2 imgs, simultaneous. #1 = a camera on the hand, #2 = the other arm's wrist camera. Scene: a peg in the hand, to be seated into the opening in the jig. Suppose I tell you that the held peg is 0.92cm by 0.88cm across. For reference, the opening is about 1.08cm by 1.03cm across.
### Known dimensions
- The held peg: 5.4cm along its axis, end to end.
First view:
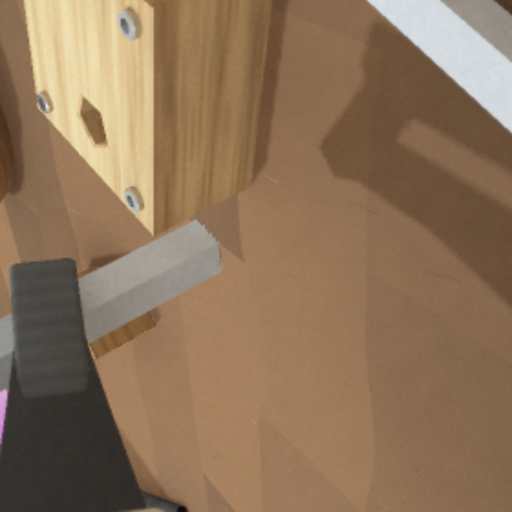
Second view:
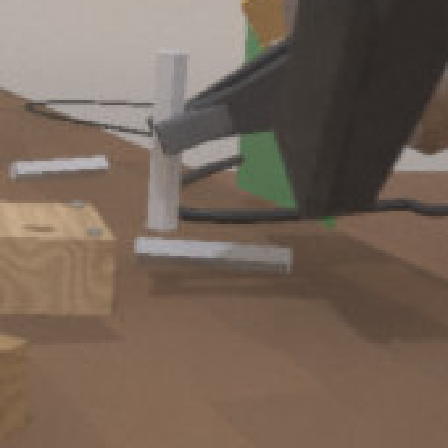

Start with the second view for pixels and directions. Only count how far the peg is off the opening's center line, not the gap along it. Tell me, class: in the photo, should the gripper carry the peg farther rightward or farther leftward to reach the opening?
It should carry it farther leftward.

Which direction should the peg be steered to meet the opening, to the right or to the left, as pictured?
It should be steered to the left.

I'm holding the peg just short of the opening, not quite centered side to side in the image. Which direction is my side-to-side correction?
Leftward.

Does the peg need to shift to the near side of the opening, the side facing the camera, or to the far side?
near

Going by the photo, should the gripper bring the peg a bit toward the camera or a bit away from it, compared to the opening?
A bit toward the camera, 7 mm.
